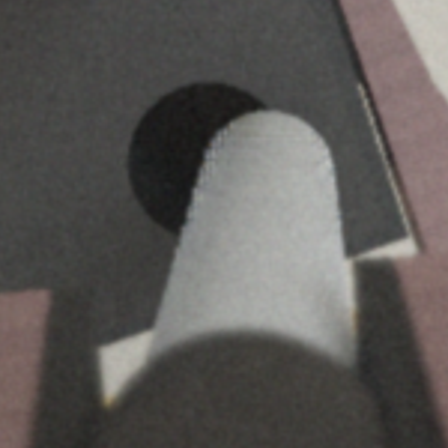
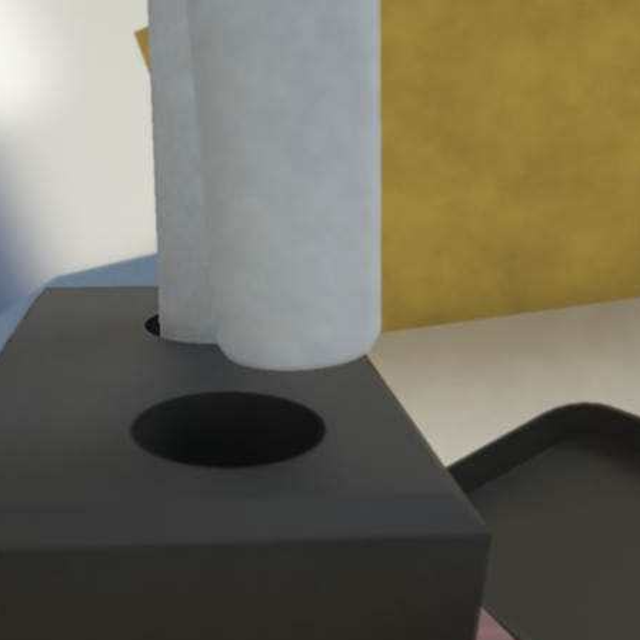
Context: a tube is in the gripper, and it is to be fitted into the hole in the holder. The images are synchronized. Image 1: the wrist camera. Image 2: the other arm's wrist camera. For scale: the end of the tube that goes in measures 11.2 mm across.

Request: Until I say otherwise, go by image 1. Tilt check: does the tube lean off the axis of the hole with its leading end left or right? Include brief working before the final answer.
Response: Leading end at [268, 174]
50 mm back along its center line: [254, 342]
If it were straight, that would be at [315, 325]
The difference has a component of 61.8 px left
At about 17.78 px/mm, that's 61.8 / 17.78 = 3.5 mm
Its back end leans asin(3.5 / 50) = 4° that way, so its leading end points right
Final answer: right
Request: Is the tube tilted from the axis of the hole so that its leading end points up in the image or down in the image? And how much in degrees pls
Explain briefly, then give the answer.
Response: Leading end at [268, 174]
50 mm back along its center line: [254, 342]
If it were straight, that would be at [315, 325]
The difference has a component of 15.9 px down in the image
At about 17.52 px/mm, that's 15.9 / 17.52 = 0.9 mm
Its back end leans asin(0.9 / 50) = 1° that way, so its leading end points up in the image
Final answer: 1° up
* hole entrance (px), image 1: [208, 161]
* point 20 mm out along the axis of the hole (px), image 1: [212, 203]
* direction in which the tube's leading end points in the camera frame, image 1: [-0.04, -0.08, 1.00]
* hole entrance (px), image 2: [228, 425]
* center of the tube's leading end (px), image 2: [297, 345]
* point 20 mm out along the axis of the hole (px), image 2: [226, 138]
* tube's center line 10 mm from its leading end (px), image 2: [291, 195]
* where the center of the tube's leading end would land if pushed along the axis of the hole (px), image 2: [295, 433]
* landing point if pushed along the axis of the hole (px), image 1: [264, 161]
